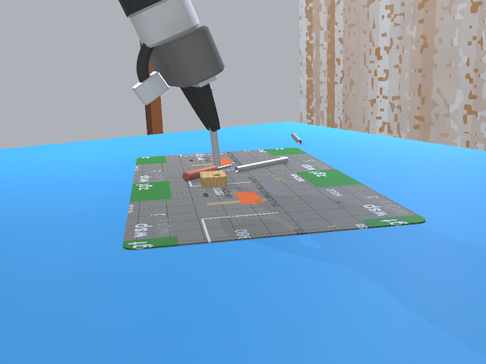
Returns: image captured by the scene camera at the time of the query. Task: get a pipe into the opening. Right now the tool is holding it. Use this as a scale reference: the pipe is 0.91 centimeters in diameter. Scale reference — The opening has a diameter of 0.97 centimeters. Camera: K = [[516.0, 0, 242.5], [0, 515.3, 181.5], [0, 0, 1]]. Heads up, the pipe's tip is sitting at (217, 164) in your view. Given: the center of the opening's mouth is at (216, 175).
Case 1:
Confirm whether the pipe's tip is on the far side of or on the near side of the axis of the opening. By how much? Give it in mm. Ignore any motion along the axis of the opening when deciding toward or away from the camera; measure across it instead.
Can't tell exactly from this view: probably between 19 mm to the near side and 7 mm to the far side. I'd look again from closer, or from another side.
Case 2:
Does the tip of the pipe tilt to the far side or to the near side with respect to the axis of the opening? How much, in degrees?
Unclear from this view: somewhere between 14° to the near side and 20° to the far side. A closer look or another angle would help.
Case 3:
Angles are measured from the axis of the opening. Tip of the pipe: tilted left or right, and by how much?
Right by 4°
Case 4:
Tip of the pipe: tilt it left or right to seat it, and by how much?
Left by 4°
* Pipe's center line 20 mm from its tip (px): (215, 150)
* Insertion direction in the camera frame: [0.04, 0.97, 0.22]
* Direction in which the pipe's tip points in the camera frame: [0.09, 0.92, 0.38]
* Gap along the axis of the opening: 13 mm
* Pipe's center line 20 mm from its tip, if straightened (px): (216, 149)
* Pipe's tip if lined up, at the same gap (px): (216, 165)
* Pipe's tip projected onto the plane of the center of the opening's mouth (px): (217, 174)
